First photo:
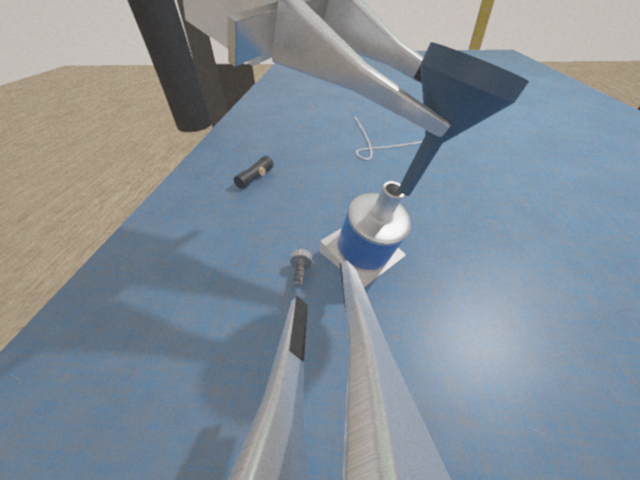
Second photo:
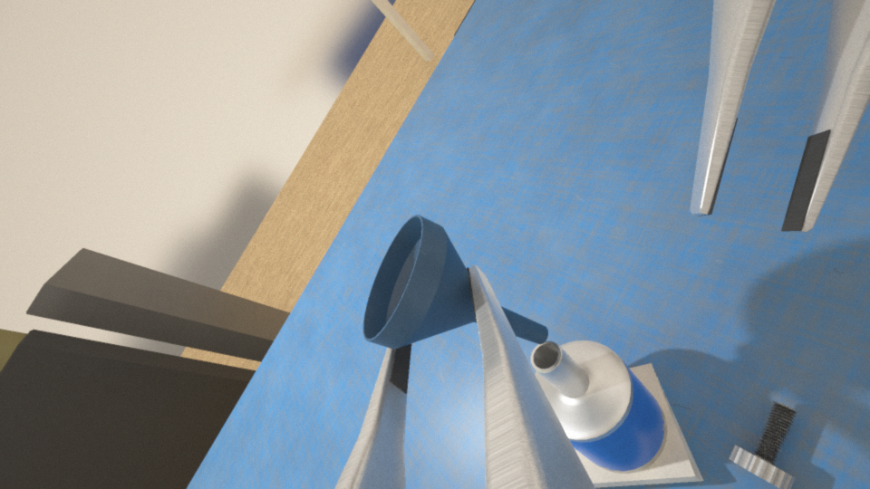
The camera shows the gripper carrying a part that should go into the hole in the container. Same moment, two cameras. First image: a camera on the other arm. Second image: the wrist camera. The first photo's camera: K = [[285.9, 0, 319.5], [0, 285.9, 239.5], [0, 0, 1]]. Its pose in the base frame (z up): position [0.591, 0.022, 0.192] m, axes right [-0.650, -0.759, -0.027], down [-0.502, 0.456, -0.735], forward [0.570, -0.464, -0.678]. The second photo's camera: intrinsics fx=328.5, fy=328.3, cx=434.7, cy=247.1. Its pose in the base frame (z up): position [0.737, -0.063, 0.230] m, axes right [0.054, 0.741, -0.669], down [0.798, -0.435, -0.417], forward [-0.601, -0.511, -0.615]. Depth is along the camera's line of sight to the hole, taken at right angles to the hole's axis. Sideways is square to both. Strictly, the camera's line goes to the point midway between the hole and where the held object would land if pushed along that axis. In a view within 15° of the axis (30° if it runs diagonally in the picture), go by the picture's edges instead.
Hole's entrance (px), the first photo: (394, 189)
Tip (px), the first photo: (403, 192)
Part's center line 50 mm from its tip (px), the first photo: (446, 117)
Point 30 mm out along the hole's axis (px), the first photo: (412, 154)
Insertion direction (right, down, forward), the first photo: [-0.16, 0.56, 0.81]
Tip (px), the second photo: (541, 334)
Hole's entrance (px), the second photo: (545, 356)
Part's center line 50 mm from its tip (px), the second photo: (451, 299)
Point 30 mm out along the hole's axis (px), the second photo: (508, 321)
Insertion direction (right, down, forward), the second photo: [0.66, 0.63, 0.42]
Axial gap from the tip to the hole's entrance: 5.2 mm
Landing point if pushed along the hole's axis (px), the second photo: (546, 340)
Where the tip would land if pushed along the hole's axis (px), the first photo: (400, 197)
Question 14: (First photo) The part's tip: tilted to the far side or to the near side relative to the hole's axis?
Near side
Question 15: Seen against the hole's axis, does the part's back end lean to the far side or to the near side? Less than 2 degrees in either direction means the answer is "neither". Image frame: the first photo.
Far side
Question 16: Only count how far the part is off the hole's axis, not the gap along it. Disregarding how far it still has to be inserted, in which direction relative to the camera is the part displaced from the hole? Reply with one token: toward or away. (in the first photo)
toward
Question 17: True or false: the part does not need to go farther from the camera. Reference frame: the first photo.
False
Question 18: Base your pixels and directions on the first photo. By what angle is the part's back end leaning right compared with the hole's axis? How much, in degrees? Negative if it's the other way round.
0
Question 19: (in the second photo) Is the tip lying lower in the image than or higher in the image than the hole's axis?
Higher
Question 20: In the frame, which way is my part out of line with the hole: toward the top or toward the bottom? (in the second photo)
top
